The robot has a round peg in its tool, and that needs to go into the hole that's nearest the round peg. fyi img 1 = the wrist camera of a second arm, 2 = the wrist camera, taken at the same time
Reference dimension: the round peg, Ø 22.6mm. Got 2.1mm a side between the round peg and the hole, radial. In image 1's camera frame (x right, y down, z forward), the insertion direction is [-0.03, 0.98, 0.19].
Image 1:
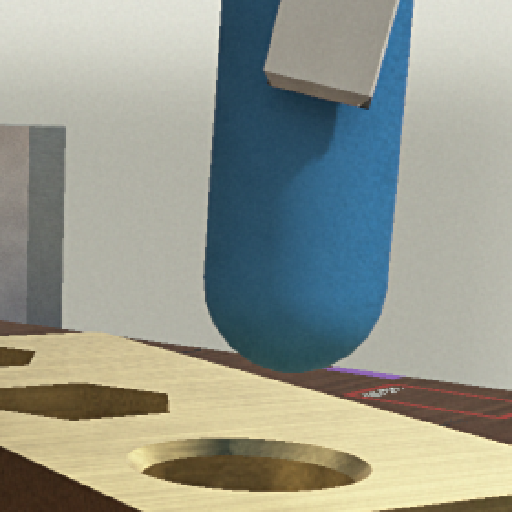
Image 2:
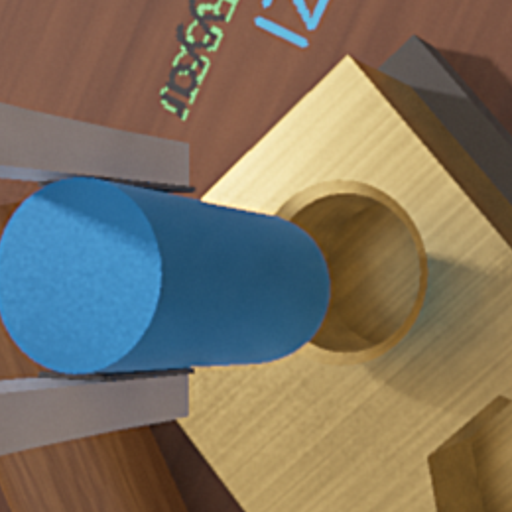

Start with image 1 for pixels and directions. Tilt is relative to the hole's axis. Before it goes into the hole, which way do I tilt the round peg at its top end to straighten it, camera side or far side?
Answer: Far side
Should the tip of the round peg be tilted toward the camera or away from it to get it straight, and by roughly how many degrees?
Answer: Toward the camera, 2°
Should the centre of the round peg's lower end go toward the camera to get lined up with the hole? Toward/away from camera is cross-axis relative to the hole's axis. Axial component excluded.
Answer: yes
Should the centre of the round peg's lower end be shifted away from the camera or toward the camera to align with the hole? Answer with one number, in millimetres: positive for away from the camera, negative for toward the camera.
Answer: -2.5
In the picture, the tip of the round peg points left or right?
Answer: left
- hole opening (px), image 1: (248, 462)
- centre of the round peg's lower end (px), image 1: (287, 369)
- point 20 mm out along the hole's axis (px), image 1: (255, 304)
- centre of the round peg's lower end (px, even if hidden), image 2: (287, 290)
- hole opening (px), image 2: (339, 272)
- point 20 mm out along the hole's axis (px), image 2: (289, 271)
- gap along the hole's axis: 11.6 mm
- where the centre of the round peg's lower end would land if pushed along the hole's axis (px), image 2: (316, 290)
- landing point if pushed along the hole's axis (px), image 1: (283, 460)
